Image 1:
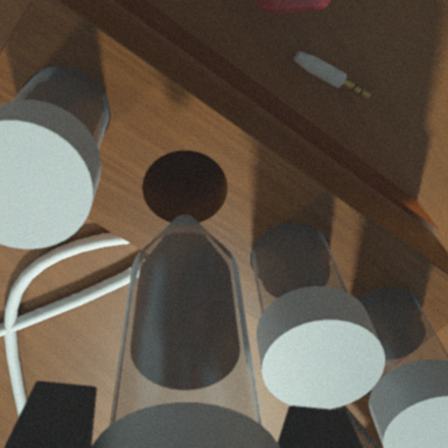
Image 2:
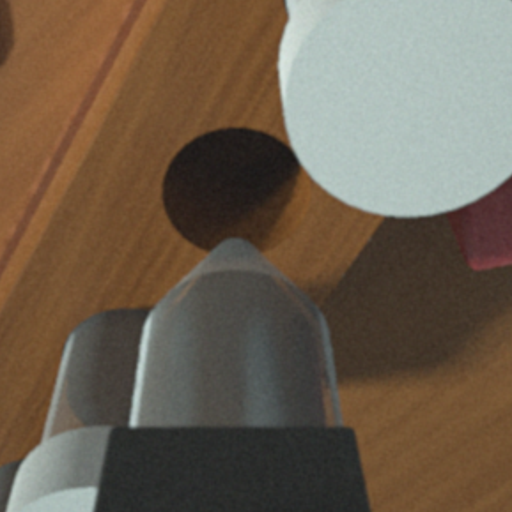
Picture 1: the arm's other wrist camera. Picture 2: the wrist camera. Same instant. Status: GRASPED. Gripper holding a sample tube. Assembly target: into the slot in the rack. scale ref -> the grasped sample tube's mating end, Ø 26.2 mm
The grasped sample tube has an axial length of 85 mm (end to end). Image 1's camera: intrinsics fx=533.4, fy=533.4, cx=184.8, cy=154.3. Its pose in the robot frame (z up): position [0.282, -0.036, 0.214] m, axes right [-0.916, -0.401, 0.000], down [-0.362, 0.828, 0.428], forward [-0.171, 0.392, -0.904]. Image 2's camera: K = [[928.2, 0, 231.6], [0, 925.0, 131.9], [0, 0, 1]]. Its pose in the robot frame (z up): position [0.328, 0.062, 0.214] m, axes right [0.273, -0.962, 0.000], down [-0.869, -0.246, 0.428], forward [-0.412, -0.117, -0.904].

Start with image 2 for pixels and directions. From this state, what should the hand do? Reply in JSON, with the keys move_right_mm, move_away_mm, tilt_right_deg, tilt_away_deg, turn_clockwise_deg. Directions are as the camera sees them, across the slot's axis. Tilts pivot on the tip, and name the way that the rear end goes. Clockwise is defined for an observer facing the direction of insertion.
{"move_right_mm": 0.2, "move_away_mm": 0.0, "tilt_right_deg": 0, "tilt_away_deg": 0, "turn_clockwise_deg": 0}

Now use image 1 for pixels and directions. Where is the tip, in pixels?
[184, 224]

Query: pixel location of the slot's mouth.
[184, 188]

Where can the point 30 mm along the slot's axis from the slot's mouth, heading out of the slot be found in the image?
[184, 243]

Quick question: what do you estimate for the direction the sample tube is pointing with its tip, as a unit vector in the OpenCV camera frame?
[0.00, -0.43, 0.90]

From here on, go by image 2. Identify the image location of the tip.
[235, 255]

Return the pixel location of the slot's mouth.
[236, 194]

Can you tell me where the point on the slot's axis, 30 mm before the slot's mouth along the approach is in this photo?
[236, 289]

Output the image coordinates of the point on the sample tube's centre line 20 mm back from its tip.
[236, 332]

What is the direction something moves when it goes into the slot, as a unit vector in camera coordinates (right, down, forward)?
[0.00, -0.43, 0.90]

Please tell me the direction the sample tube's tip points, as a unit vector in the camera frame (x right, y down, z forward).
[0.00, -0.43, 0.90]

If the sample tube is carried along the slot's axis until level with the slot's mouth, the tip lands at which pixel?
[235, 194]

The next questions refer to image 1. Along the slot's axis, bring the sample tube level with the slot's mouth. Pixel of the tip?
[184, 189]
